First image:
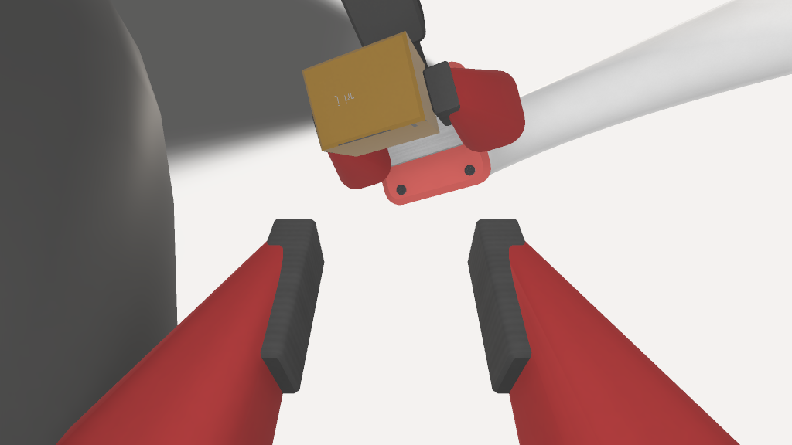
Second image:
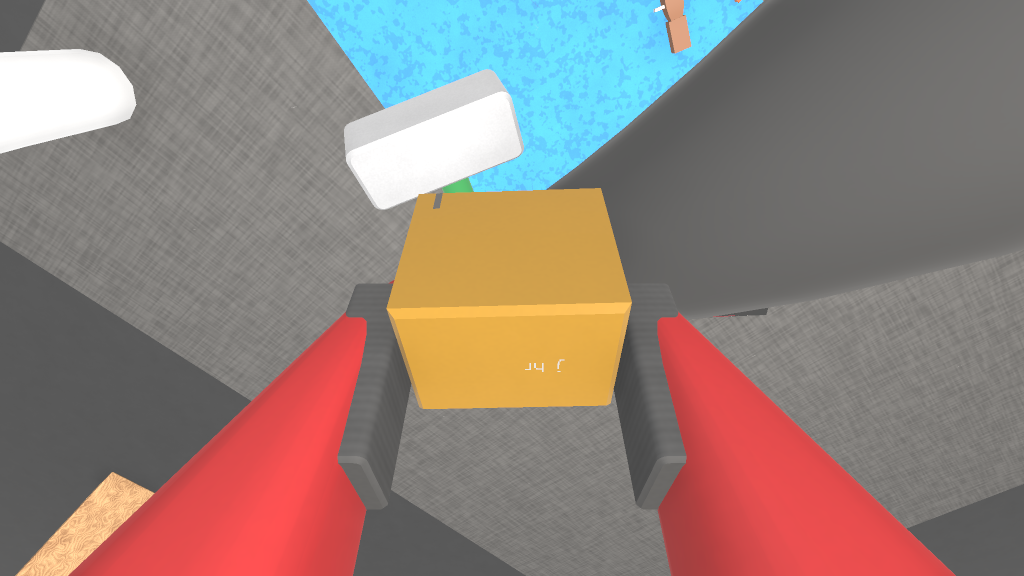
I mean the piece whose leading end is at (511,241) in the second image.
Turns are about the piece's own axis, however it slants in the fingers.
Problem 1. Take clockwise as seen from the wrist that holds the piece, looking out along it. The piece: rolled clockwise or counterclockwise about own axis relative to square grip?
Counterclockwise
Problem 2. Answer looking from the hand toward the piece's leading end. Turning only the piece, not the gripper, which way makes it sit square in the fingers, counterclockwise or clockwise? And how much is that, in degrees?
Clockwise, 2.1 degrees
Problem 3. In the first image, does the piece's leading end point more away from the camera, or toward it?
Toward
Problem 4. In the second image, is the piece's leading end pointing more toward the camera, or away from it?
Away
